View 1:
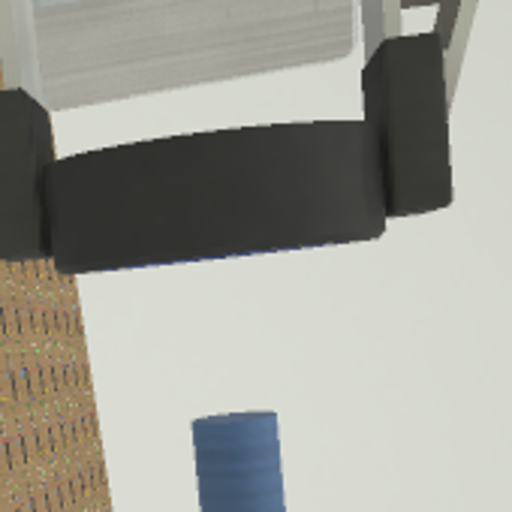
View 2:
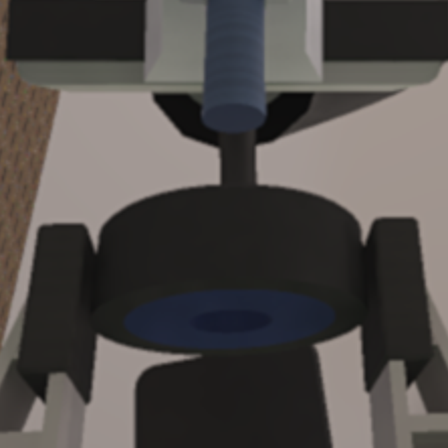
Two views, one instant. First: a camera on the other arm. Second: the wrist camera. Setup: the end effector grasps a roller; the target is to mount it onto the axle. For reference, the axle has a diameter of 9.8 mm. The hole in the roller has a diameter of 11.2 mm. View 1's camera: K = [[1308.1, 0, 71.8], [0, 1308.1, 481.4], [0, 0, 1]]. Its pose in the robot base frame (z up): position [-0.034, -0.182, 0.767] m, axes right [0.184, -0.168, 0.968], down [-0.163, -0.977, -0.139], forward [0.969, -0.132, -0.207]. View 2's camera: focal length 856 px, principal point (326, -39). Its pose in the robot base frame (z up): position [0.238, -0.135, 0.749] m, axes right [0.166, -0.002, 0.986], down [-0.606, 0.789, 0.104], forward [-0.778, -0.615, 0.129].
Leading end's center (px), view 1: (218, 257)
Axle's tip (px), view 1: (233, 417)
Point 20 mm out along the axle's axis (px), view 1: (216, 241)
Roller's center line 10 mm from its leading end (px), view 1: (209, 167)
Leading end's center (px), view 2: (232, 233)
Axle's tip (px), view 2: (233, 118)
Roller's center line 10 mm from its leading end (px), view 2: (231, 306)
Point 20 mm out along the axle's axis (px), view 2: (232, 246)
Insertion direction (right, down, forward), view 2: [-0.05, -0.79, 0.61]
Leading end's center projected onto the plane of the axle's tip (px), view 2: (233, 118)
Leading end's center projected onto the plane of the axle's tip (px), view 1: (233, 417)
